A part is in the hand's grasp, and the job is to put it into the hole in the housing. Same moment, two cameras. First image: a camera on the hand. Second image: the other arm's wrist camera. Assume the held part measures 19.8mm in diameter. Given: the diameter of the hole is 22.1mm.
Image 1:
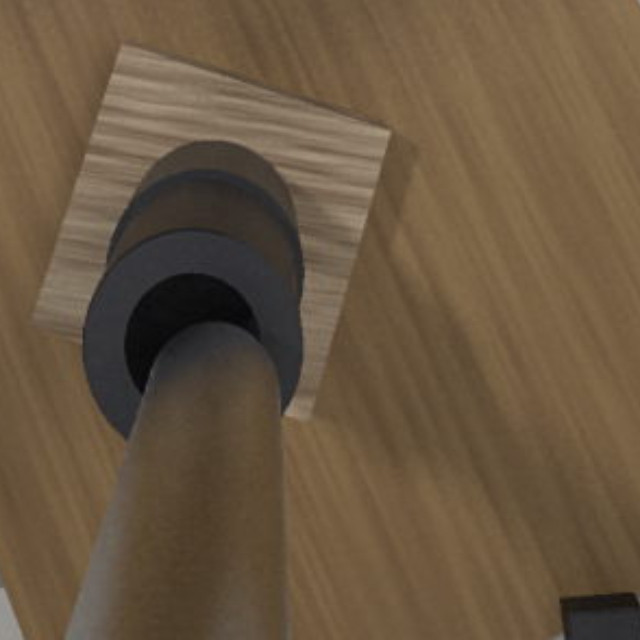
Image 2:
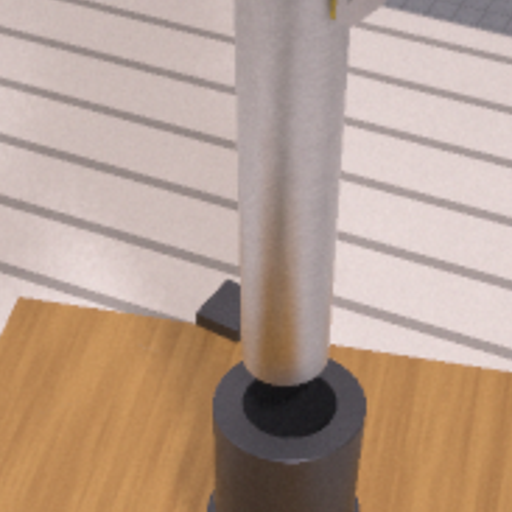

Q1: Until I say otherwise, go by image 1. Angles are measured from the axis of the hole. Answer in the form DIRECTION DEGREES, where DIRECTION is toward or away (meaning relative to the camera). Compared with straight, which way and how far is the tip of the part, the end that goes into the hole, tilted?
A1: away 2.6

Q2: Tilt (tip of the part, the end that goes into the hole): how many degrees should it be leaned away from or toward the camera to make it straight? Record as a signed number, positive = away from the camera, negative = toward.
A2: -2.6°

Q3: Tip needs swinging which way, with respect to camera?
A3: Toward the camera.

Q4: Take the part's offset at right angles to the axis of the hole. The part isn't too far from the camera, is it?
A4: Yes, it is.

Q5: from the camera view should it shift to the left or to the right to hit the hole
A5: to the left
